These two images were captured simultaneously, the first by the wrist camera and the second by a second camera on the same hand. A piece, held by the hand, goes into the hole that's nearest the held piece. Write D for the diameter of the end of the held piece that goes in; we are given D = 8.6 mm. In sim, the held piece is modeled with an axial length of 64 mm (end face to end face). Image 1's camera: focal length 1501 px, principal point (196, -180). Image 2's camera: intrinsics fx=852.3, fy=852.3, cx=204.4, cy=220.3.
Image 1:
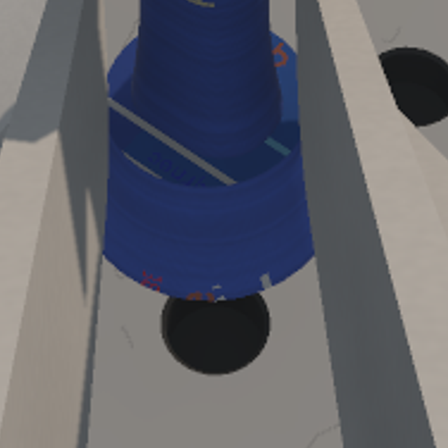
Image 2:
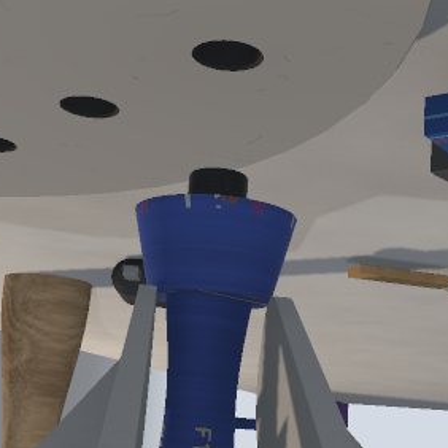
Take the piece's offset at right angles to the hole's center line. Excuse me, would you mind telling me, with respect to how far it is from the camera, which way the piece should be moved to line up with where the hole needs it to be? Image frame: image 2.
Nearer the camera
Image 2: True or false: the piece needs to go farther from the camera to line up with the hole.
False
